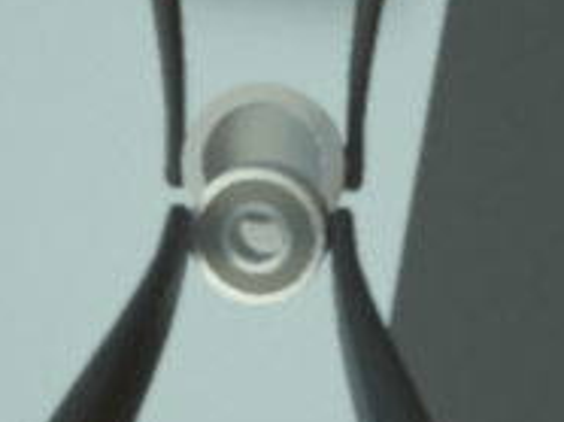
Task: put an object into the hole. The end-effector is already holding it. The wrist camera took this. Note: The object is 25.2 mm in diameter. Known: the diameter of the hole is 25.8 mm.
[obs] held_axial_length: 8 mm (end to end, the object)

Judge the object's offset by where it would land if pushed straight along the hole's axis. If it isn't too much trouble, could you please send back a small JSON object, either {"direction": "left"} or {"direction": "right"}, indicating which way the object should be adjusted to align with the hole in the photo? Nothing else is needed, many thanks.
{"direction": "left"}
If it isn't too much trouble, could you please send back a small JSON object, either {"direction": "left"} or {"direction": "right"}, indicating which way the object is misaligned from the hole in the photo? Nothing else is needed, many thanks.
{"direction": "right"}
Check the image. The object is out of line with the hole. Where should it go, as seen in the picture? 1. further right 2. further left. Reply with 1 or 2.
2
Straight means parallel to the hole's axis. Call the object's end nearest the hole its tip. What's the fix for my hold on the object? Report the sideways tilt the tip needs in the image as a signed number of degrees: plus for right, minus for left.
-11°
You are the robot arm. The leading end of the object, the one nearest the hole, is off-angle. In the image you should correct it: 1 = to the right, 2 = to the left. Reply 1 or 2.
2
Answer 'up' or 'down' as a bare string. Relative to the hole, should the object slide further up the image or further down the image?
up
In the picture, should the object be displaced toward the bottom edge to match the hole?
No
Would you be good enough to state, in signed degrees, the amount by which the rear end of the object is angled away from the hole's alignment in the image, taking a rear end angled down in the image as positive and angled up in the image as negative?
+13°
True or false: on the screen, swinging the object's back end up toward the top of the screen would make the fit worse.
False
